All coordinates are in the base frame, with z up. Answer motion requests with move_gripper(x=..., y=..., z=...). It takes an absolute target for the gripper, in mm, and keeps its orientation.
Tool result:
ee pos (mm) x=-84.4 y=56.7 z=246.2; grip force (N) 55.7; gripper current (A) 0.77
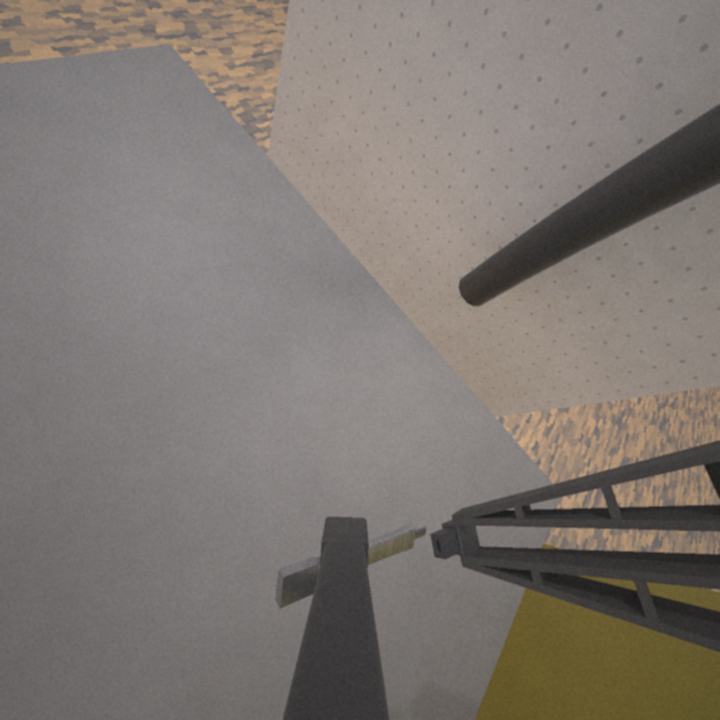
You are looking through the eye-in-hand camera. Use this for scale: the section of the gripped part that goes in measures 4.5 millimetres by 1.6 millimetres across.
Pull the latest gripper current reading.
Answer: 0.77 A
